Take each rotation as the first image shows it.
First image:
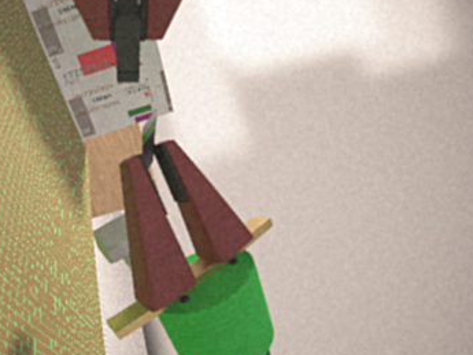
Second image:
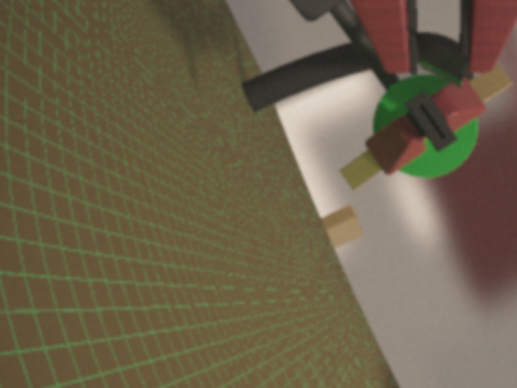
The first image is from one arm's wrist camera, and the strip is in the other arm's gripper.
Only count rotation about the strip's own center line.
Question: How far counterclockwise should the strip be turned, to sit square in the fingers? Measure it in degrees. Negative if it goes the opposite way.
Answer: -29
